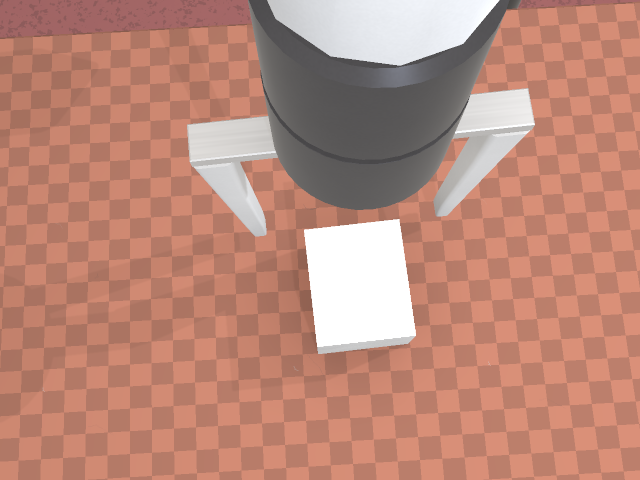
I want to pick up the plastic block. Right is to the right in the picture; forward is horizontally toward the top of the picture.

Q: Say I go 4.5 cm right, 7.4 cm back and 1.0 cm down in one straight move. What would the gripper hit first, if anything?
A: The plastic block
